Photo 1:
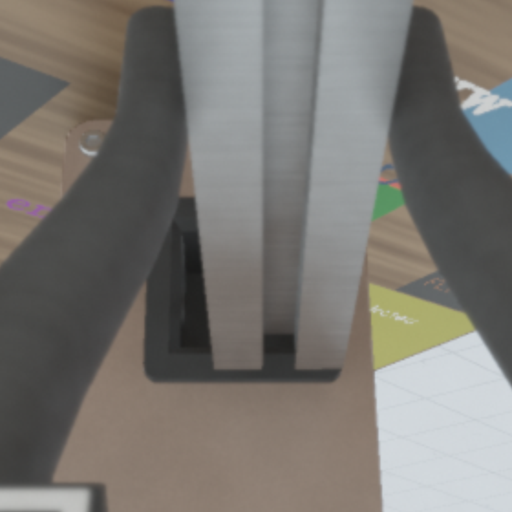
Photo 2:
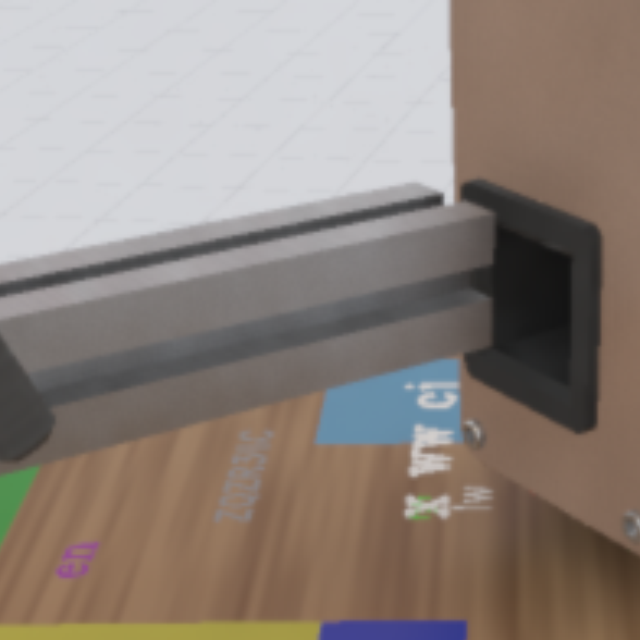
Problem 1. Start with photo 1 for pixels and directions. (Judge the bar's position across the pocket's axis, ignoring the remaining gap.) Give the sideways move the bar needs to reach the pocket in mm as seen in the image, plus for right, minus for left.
-6 mm
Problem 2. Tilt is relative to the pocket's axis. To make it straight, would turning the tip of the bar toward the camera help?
Yes
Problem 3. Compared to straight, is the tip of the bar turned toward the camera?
No
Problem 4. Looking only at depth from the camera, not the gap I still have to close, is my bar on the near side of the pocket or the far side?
It's on the near side.
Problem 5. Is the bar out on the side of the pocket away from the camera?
No
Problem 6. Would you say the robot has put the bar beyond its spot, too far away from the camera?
No
